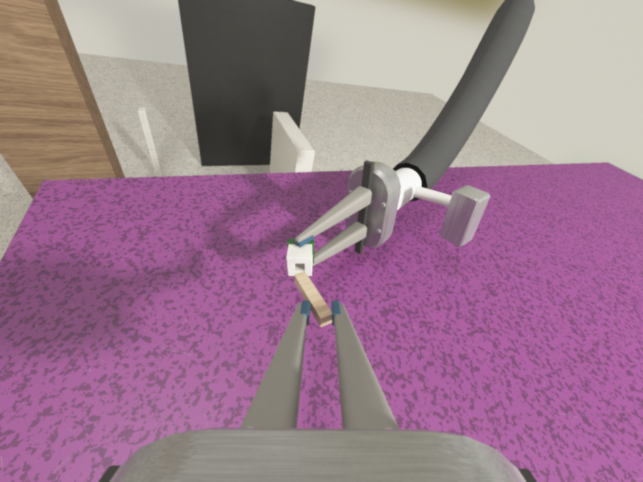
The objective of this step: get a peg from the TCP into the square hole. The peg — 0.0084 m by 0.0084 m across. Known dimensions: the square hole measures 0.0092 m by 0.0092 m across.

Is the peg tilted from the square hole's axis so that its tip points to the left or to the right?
Left
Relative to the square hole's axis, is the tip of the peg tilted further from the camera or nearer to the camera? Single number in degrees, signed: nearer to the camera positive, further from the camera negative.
-5
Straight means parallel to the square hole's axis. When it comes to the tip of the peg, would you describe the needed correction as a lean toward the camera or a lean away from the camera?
Toward
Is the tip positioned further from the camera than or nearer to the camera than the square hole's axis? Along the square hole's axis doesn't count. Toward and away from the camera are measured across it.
Nearer
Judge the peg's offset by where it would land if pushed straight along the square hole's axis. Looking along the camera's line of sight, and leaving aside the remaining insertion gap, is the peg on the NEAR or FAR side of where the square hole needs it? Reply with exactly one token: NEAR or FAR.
NEAR
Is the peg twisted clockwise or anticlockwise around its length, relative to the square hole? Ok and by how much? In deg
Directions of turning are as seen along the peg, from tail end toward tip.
Unclear from this view: somewhere between 24 degrees clockwise and 9 degrees anticlockwise. I'd look again from closer, or from another side.
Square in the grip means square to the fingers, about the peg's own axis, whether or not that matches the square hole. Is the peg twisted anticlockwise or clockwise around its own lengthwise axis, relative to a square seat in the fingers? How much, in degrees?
Can't tell exactly from this view: probably between 17 degrees clockwise and 16 degrees anticlockwise. I'd look again from closer, or from another side.
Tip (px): (299, 277)
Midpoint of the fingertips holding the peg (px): (320, 305)
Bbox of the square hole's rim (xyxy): [293, 263, 304, 271]
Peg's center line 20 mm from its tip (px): (310, 295)
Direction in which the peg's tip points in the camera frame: [-0.45, -0.52, 0.73]
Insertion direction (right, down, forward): [0.00, -0.61, 0.79]
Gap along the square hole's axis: 26 mm
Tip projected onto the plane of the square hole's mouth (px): (301, 254)
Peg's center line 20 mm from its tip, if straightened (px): (297, 298)
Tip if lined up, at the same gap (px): (297, 290)
